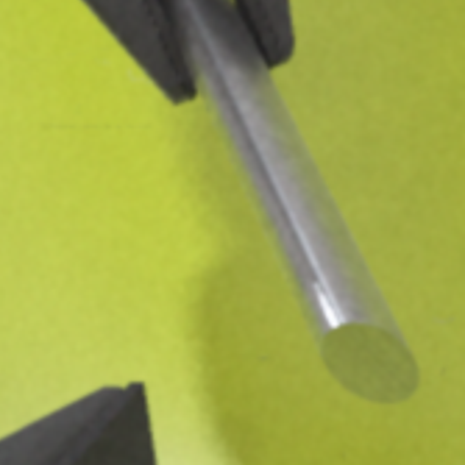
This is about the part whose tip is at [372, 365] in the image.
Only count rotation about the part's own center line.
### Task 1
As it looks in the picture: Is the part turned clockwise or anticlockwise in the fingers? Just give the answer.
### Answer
Anticlockwise
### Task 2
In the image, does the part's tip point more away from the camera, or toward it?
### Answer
Toward
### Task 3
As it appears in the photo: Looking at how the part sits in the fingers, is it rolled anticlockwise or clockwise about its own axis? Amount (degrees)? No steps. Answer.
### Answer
15.4° anticlockwise
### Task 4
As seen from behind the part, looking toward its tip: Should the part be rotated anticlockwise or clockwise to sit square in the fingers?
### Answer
Anticlockwise
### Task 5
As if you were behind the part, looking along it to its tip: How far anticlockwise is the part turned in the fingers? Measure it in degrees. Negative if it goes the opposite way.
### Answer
-15.4
